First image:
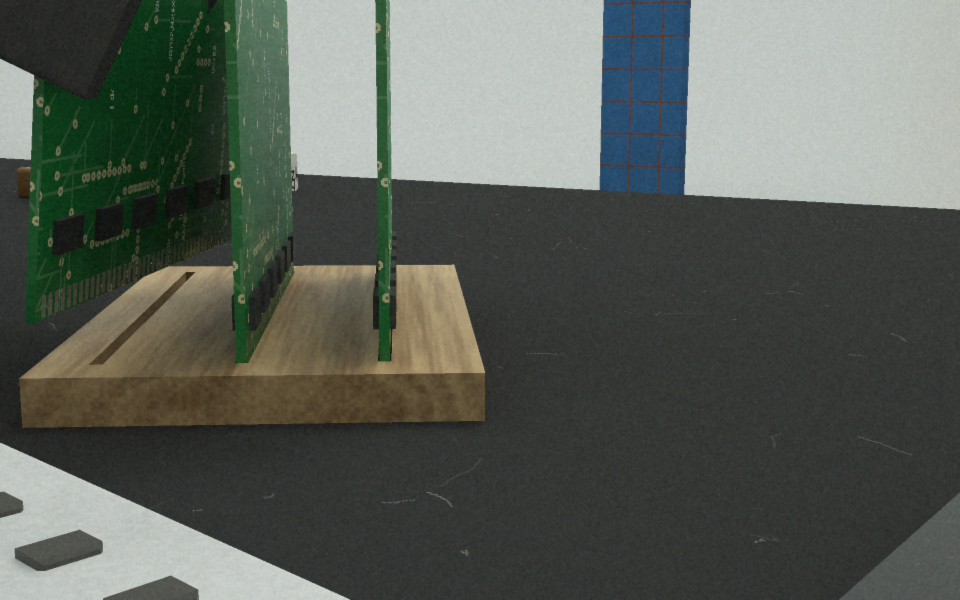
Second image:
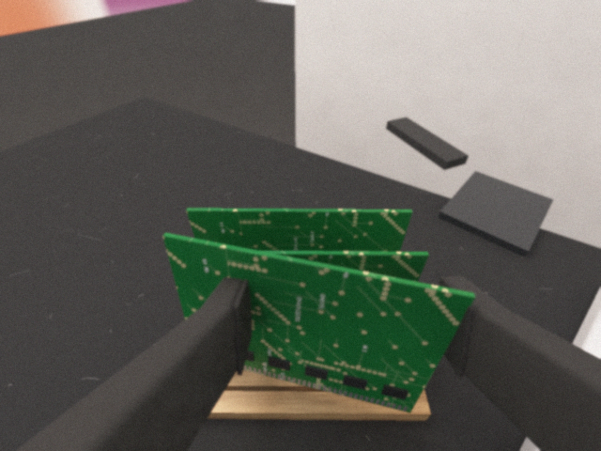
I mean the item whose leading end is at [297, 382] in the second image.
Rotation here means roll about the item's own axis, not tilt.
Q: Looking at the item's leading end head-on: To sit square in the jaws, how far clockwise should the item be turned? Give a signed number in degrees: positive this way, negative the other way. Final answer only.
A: 13

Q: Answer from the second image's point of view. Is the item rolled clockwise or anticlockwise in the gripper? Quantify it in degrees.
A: Clockwise, 13 deg
